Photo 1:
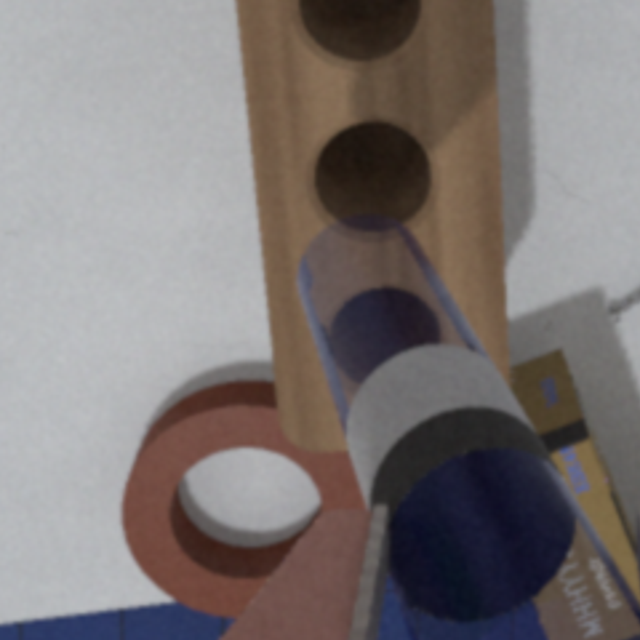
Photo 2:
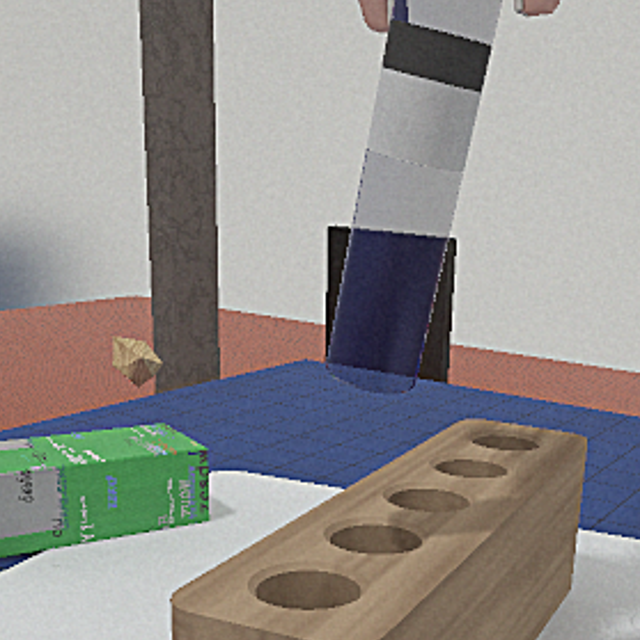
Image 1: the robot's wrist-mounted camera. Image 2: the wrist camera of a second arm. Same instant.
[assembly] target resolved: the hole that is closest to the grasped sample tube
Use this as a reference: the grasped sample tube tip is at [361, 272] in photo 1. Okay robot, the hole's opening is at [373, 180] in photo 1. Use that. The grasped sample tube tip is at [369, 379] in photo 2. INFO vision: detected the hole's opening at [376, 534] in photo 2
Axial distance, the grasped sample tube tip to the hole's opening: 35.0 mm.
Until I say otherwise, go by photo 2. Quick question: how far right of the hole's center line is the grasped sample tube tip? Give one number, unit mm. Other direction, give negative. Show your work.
Tip at [369, 379], hole at [376, 534]
Gap along the axis ≈ 35.0 mm
Pushed straight in, it lands at [364, 536]
Its miss has a component of 11.8 px left
Scale that way ≈ 4.58 px/mm
Offset = 11.8 / 4.58 = 2.6 mm
So: -2.6

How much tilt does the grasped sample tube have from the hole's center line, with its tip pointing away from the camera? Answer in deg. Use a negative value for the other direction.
5

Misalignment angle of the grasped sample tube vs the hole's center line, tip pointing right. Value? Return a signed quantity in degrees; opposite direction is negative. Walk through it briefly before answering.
Tip at [369, 379]
50 mm back along its center line: [422, 126]
If it were straight, that would be at [378, 119]
The difference has a component of 43.5 px right
At about 5.34 px/mm, that's 43.5 / 5.34 = 8.1 mm
Its rear end leans asin(8.1 / 50) = 9° that way, so its tip points left
So: -9
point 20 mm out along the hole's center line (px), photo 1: [372, 220]
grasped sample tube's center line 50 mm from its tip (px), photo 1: [442, 449]
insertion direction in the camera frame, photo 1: [-0.10, -0.28, 0.95]
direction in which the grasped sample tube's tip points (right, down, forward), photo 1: [-0.28, -0.27, 0.92]
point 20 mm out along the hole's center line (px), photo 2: [379, 447]
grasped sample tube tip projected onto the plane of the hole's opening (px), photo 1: [364, 193]
